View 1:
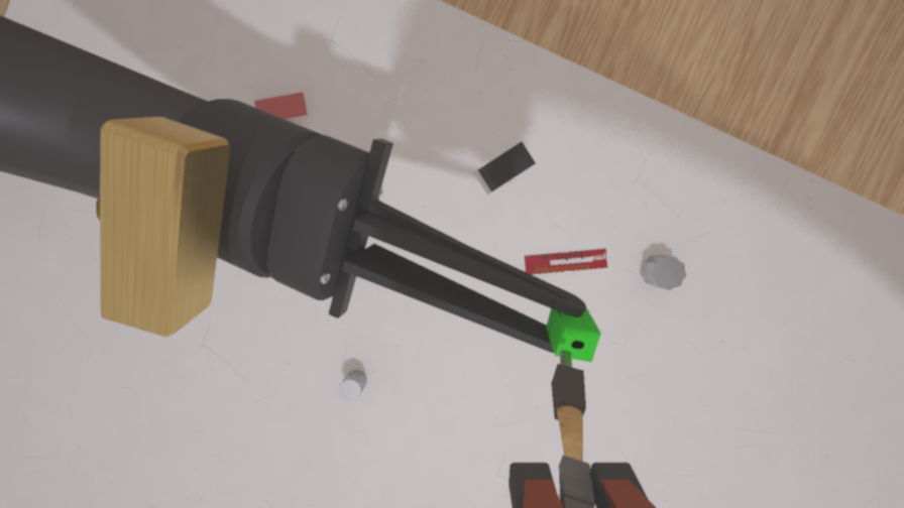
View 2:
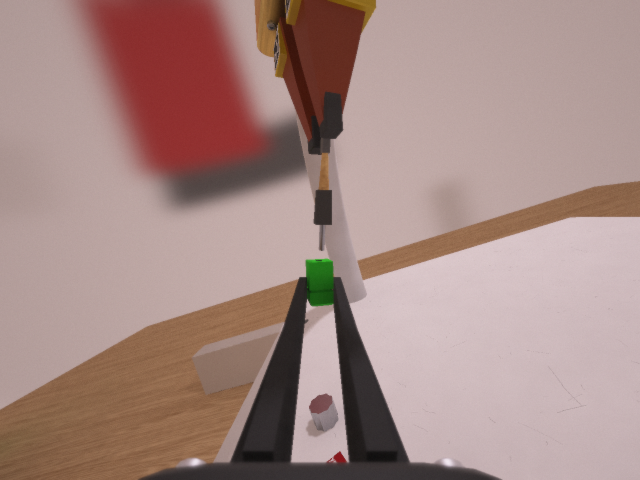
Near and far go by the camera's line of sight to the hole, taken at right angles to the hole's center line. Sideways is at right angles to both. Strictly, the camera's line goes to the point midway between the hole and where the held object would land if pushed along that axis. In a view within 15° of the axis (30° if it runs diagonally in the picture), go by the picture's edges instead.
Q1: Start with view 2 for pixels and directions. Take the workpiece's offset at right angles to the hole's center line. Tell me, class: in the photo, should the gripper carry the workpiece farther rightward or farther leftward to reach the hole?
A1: It should carry it farther leftward.

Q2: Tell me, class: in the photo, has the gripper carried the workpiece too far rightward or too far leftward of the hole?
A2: It has carried it too far rightward.

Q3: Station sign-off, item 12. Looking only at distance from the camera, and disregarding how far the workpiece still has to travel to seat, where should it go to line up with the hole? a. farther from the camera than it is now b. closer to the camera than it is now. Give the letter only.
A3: a

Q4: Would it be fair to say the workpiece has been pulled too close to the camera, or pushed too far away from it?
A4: pulled

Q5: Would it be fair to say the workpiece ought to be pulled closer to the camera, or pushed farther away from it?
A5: pushed

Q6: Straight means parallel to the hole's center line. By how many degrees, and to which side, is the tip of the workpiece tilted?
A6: 4° to the left

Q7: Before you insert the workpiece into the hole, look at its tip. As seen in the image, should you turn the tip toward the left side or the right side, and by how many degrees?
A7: The right side, 4 degrees

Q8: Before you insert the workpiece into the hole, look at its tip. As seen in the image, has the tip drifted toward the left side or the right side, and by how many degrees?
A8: The left side, 4 degrees

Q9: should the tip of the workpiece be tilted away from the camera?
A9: no

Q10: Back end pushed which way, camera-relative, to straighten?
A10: Away from the camera.

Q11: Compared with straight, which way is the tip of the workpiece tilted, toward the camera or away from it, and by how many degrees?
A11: Away from the camera, 8°
